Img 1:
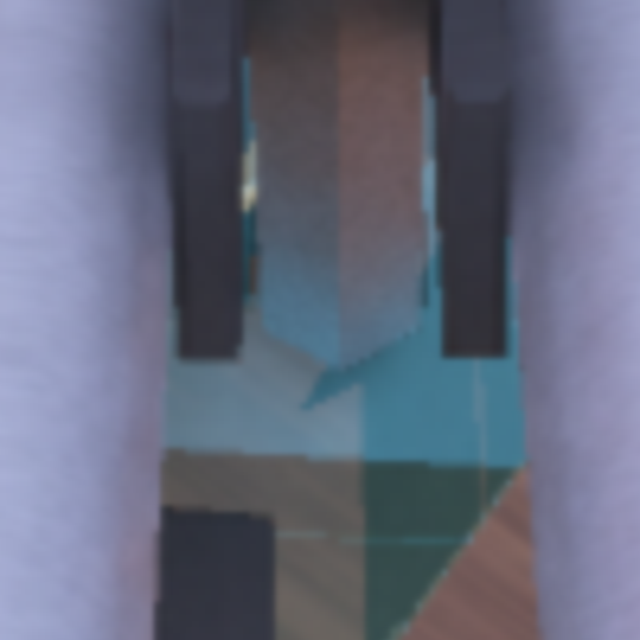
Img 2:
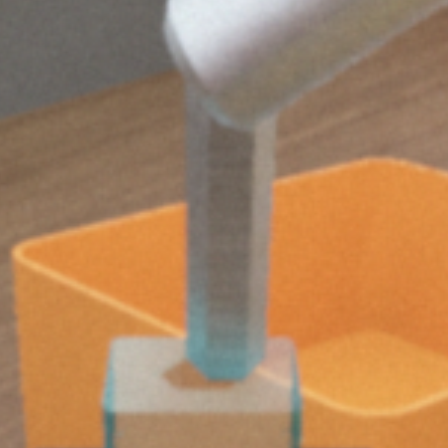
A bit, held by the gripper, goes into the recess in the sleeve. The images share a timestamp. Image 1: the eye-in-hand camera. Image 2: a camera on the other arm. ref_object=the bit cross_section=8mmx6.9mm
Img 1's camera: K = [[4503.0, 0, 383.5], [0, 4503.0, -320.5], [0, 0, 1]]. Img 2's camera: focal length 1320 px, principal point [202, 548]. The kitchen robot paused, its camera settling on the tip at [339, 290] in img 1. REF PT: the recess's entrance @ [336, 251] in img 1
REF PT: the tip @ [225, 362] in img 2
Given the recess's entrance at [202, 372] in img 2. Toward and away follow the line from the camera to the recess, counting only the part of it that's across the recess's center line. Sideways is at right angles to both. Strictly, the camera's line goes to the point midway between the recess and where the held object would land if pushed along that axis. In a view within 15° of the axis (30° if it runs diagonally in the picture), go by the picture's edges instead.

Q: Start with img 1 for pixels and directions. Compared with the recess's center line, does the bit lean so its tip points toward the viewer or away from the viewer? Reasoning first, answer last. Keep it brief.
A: Tip at [339, 290]
20 mm back along its center line: [338, 117]
If it were straight, that would be at [434, 117]
The difference has a component of 42.4 px toward the viewer
At about 22.2 px/mm, that's 42.4 / 22.2 = 1.9 mm
Its tail end leans asin(1.9 / 20) = 5° that way, so its tip points away from the viewer
So: away
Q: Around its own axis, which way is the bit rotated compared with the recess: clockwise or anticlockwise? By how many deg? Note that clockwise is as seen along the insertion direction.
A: 0°
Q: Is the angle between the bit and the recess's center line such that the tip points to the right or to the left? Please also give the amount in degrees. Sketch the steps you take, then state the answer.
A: Tip at [339, 290]
20 mm back along its center line: [338, 117]
If it were straight, that would be at [434, 117]
The difference has a component of 84.2 px to the left
At about 24.57 px/mm, that's 84.2 / 24.57 = 3.4 mm
Its tail end leans asin(3.4 / 20) = 10° that way, so its tip points to the right
So: right, 10°
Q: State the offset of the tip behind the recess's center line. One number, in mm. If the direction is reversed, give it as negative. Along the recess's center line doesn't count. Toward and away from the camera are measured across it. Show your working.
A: Img 1: tip at [339, 290], recess at [336, 251]
Img 2: tip at [225, 362], recess at [202, 372]
Let g be the gap along the axis, d the offset away from img 1's camera, and s the offset to the right in img 1
s ≈ 1.0 mm
In img 1 it looks -1.5 mm out along the axis: 0.41 g + 0.91 d - 0.01 s = -1.5
In img 2 it looks 1.0 mm out along the axis: 0.91 g + 0.19 d + 0.36 s = 1.0
Solving: g = 1.2 mm, d = -2.2 mm
So: -2.2
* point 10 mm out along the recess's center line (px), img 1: [381, 167]
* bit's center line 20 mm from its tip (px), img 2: [229, 178]
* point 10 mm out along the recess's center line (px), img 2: [202, 277]
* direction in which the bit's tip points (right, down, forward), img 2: [-0.01, 0.73, 0.68]
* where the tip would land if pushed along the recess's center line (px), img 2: [225, 373]
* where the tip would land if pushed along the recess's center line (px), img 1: [334, 299]
